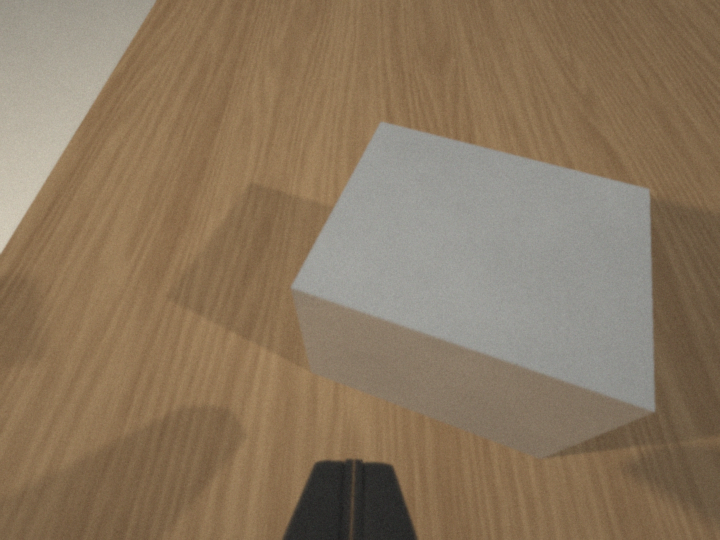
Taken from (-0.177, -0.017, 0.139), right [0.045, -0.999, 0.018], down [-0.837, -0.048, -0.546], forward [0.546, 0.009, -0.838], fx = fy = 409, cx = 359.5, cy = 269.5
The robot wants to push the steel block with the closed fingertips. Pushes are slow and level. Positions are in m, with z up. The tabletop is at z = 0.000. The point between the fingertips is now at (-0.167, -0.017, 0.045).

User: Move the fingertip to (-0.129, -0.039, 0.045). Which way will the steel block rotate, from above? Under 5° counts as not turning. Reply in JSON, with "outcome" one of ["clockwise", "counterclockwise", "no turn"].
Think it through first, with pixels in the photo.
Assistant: The push goes from (353, 475) to (445, 315).
In the photo, it goes mostly up.
The center of mass is at (461, 291). Projected to the push's height, it's at (474, 262).
The push's line passes through the center of mass.
Pushing up, through the center of mass, slides it with almost no turn.
Answer: {"outcome": "no turn"}

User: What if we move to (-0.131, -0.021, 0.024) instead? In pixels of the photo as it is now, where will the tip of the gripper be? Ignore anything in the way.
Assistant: (371, 352)

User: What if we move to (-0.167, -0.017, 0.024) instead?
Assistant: (353, 486)

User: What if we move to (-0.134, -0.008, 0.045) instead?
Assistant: (323, 329)
